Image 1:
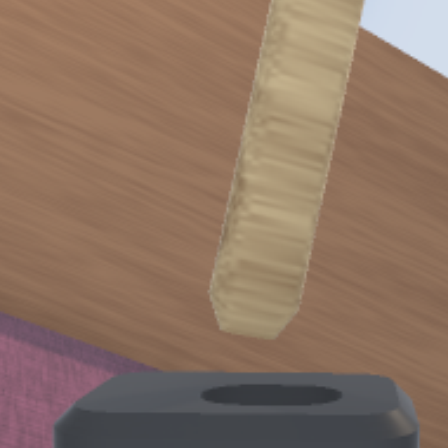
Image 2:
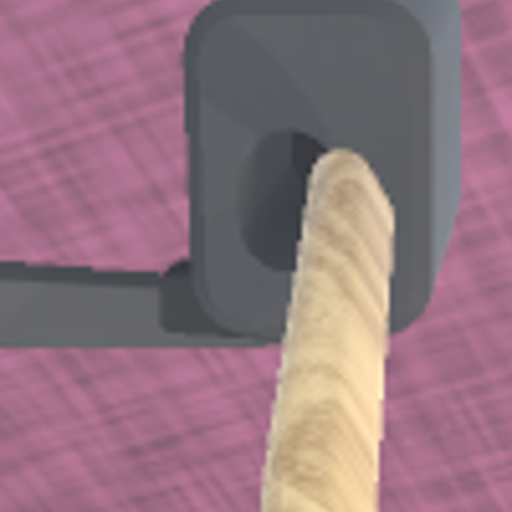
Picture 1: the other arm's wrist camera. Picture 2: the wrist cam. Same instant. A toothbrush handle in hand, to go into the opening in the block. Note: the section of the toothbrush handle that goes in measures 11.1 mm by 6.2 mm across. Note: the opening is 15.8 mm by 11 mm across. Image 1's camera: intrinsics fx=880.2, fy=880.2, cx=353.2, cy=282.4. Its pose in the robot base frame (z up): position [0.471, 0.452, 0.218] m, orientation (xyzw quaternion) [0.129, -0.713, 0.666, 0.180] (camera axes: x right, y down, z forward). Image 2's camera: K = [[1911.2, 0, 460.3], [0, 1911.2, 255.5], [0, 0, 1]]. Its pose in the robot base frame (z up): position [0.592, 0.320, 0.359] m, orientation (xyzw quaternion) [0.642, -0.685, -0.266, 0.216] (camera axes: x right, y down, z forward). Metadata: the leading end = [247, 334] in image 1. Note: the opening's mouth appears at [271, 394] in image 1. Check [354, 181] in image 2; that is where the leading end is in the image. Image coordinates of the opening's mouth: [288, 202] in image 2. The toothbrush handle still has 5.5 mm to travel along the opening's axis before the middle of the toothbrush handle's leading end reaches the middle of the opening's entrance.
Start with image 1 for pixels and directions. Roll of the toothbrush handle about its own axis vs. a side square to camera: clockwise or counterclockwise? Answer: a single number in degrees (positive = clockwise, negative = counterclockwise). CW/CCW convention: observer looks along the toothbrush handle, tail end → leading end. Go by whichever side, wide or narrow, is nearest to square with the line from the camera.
-20

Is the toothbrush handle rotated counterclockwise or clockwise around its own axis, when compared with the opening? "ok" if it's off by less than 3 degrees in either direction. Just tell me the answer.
Counterclockwise

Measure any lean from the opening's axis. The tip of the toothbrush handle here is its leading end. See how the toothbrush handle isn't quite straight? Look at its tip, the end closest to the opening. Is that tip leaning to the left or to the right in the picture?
Left

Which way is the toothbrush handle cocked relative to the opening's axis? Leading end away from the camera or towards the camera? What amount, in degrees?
3 degrees towards

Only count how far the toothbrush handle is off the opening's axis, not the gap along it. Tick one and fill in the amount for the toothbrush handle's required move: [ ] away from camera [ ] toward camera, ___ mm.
Toward camera, 8 mm

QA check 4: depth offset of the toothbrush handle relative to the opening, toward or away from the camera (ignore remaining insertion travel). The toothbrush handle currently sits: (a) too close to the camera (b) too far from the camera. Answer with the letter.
b
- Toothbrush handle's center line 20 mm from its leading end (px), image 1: [282, 170]
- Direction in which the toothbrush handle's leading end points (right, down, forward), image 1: [-0.21, 0.98, 0.00]
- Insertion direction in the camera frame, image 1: [-0.01, 1.00, 0.08]
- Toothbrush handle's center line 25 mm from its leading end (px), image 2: [342, 293]
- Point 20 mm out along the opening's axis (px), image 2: [255, 250]
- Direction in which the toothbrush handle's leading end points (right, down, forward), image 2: [0.00, -0.45, 0.89]
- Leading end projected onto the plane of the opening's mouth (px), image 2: [361, 170]
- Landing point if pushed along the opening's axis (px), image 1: [247, 380]

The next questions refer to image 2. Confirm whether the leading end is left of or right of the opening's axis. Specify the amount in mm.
8 mm right

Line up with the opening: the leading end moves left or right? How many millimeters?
8 mm left

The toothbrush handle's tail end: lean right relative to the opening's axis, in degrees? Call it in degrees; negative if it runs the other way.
5

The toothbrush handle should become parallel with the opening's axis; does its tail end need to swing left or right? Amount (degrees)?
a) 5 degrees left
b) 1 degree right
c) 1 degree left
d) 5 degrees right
a
